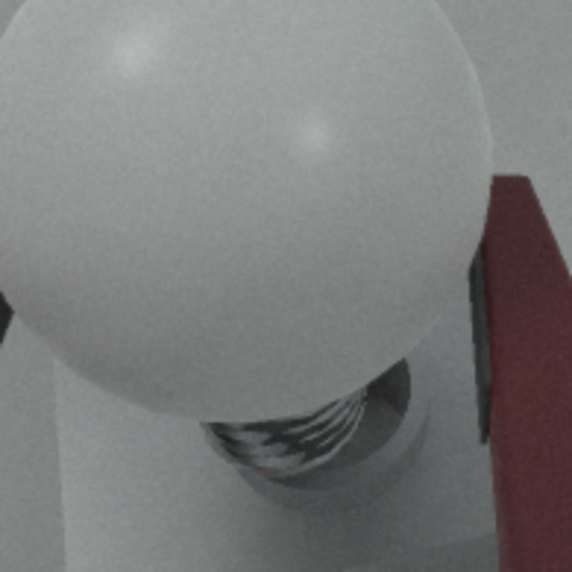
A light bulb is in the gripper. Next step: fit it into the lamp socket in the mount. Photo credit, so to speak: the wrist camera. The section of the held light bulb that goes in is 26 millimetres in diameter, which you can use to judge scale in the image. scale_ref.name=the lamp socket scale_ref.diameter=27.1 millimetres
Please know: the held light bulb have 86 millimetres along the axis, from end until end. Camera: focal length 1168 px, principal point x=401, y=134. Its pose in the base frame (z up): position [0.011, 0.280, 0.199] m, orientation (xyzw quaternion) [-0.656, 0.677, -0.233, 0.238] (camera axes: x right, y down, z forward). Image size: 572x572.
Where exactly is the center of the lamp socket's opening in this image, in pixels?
x=322, y=386

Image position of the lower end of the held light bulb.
x=281, y=397

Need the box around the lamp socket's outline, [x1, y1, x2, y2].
[233, 309, 410, 470]

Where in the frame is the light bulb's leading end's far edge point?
x=269, y=327

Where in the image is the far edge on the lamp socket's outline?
x=307, y=310

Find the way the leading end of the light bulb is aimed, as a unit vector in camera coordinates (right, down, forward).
[0.00, 0.61, 0.79]

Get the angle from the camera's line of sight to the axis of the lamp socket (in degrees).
27.2 degrees

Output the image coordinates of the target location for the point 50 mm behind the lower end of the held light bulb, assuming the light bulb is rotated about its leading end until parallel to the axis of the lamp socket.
x=239, y=199

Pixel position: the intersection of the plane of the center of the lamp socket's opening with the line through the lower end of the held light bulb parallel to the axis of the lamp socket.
x=283, y=407

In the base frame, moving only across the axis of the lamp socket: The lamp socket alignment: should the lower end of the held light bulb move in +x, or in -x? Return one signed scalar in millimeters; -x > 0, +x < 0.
-3.2

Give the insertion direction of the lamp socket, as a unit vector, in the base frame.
[0.00, 0.00, -1.00]

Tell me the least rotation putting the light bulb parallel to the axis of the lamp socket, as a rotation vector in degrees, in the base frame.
[-1, 1, 0]

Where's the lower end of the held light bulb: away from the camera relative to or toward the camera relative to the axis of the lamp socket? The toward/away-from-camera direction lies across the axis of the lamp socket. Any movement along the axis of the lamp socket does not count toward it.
Toward

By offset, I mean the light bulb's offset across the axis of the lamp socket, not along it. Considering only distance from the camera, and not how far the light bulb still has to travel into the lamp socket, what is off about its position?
It is too close to the camera

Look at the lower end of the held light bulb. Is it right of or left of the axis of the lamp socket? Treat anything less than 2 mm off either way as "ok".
Left

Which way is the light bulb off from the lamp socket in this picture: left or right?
left

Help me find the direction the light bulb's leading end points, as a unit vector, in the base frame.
[0.02, 0.02, -1.00]

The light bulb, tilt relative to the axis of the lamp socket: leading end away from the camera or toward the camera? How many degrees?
Away, 1.3 degrees

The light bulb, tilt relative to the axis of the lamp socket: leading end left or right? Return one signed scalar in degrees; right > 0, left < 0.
-0.7
